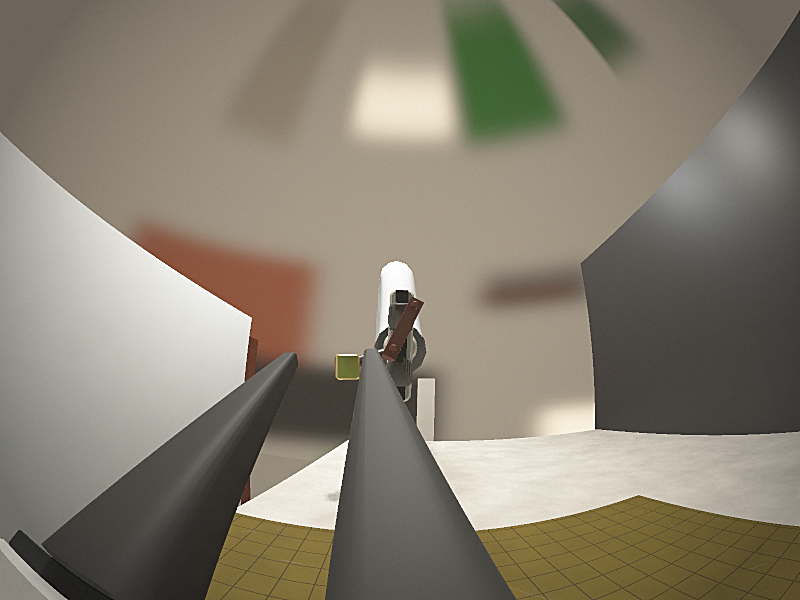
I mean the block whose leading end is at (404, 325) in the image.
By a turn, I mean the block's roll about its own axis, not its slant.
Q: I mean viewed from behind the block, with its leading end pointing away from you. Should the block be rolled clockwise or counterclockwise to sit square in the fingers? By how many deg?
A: clockwise, 24°

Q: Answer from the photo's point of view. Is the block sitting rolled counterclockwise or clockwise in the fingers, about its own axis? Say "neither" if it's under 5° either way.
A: clockwise
